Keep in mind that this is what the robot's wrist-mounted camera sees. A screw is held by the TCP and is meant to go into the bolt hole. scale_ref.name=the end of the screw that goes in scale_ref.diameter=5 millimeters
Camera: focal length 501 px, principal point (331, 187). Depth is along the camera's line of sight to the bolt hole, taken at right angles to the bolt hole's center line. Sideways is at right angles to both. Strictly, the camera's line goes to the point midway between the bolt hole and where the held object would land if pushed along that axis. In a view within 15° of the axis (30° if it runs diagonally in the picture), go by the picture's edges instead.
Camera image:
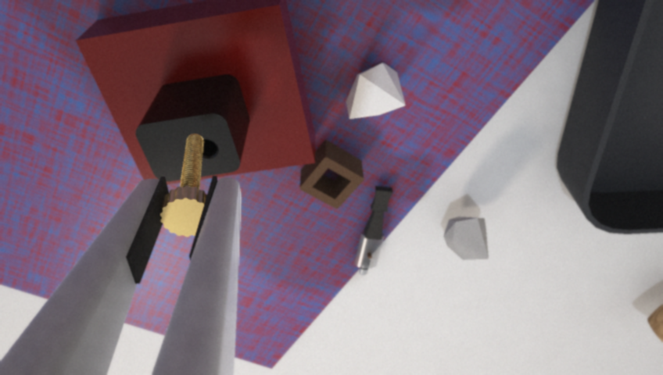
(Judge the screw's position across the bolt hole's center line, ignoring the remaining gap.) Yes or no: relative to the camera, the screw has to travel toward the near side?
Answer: No
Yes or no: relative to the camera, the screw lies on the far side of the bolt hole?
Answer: No
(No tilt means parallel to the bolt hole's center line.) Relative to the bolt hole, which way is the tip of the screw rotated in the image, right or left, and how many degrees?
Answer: Left, 7.3 degrees
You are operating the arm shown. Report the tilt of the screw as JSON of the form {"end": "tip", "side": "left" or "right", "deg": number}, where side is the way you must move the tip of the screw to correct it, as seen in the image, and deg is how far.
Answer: {"end": "tip", "side": "right", "deg": 7.3}
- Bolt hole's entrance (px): (206, 149)
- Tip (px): (195, 140)
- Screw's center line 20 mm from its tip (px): (190, 180)
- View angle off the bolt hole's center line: 34.9°
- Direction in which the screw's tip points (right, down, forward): [-0.16, -0.60, 0.79]
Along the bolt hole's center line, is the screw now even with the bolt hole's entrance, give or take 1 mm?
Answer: No
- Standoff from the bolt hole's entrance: 8.5 mm
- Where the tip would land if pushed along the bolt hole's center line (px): (200, 125)
